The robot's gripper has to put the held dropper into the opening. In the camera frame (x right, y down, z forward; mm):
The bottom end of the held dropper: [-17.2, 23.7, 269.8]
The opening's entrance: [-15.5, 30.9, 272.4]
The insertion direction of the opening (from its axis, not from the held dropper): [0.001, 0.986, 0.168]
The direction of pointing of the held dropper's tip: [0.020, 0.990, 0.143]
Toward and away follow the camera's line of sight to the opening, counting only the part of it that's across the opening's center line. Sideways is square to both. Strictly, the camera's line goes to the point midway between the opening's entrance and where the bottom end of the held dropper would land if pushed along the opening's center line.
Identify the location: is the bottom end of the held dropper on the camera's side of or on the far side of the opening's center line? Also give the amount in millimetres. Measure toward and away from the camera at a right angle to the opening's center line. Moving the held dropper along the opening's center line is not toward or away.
Camera's side, 1.2 mm
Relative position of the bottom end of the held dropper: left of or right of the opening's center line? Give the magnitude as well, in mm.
Left, 1.7 mm
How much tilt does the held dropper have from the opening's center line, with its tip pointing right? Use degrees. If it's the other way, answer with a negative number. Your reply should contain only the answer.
1
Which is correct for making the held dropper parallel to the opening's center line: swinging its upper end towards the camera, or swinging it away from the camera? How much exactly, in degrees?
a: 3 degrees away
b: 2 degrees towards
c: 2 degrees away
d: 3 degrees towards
b
